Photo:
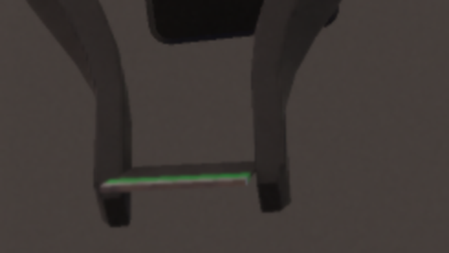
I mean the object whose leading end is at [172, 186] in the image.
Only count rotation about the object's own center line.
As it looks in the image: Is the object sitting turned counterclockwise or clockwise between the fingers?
Clockwise
